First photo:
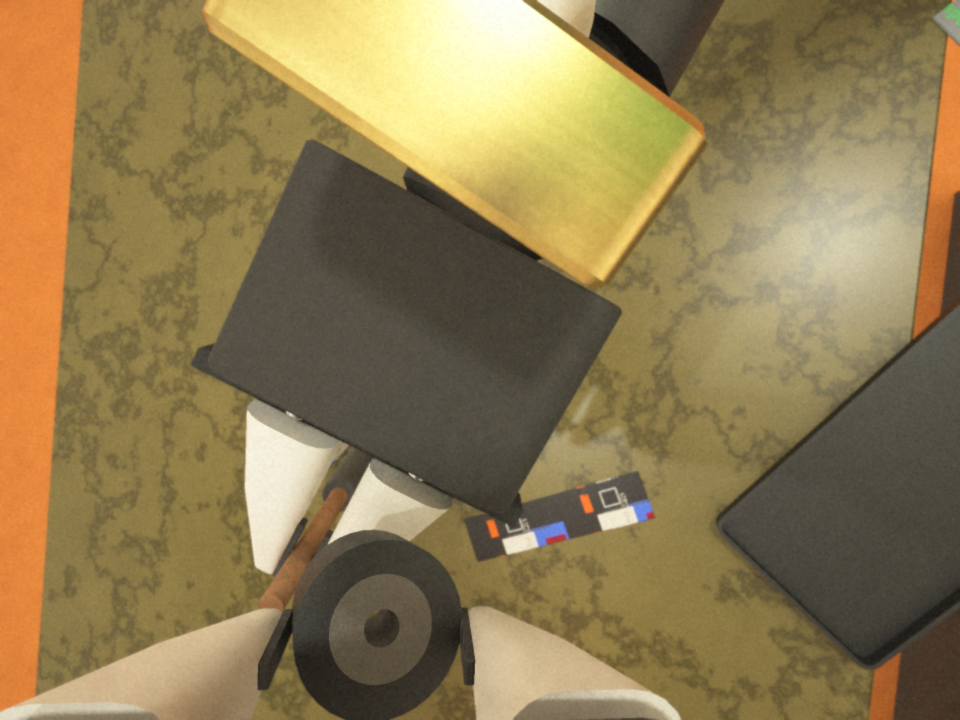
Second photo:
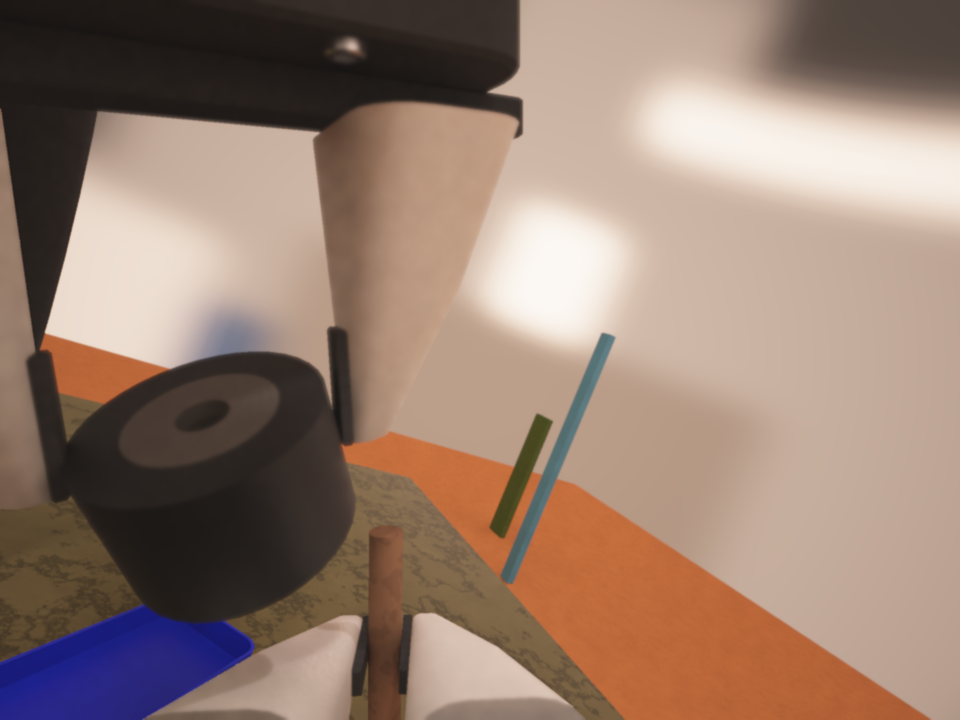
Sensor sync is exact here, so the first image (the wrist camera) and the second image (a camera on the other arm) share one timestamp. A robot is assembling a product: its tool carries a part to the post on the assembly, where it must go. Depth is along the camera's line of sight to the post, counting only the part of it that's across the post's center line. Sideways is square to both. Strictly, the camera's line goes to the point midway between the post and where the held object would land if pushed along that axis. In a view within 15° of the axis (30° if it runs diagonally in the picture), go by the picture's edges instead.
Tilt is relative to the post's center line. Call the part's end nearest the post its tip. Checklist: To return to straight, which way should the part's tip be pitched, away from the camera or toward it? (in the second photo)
The tip should be pitched 26° toward the camera.
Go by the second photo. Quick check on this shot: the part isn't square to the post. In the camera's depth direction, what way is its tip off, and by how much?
Away from the camera, 26°
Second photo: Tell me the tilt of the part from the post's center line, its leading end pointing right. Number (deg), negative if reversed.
+12
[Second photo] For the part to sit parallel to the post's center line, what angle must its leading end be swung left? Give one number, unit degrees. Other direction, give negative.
+12
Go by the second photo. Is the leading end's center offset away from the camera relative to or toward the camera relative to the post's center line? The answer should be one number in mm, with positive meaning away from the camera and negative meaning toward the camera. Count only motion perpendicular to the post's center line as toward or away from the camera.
-14.1
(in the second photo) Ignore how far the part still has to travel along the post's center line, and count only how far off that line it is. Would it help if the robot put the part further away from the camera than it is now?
Yes
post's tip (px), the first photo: x=270, y=607
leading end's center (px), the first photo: x=366, y=602
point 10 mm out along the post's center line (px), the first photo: x=254, y=634
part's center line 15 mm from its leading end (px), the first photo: x=376, y=619
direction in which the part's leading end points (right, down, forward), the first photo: [-0.33, 0.19, 0.93]
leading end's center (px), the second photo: x=250, y=526
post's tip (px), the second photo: x=386, y=531
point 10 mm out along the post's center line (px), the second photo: x=386, y=480
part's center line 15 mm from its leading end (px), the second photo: x=218, y=453
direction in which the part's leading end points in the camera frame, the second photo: [0.07, 0.84, 0.53]
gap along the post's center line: 8.0 mm
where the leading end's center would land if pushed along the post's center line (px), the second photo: x=250, y=577
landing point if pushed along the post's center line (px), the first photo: x=373, y=582
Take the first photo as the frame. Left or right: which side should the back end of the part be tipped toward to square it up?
Left
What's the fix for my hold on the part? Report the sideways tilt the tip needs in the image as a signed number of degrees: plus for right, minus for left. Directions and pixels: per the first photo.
8°
